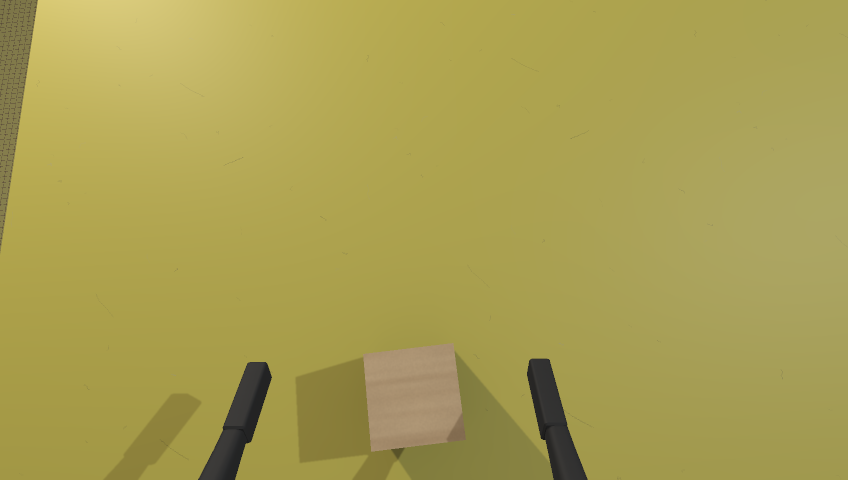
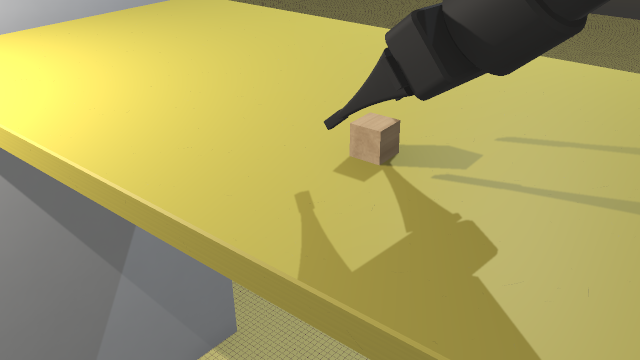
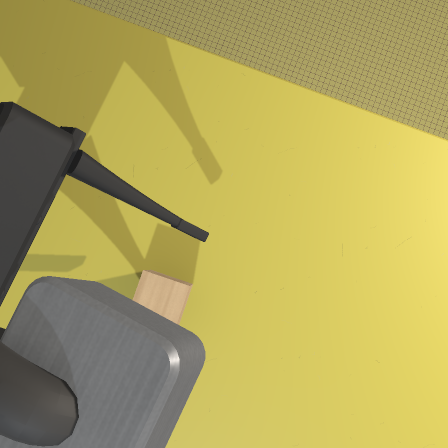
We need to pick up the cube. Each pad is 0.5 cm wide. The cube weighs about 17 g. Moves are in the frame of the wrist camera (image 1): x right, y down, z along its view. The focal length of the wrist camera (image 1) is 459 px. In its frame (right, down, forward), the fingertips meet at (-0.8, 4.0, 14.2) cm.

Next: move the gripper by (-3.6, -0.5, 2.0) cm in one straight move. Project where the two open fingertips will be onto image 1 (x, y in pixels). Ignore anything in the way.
(185, 338) and (411, 335)

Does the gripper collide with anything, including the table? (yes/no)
yes

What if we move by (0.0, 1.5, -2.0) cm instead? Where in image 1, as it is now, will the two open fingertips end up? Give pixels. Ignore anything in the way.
(244, 448) and (545, 445)

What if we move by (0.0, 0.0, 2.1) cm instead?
(290, 352) and (514, 349)

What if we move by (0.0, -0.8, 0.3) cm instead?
(273, 341) and (525, 337)
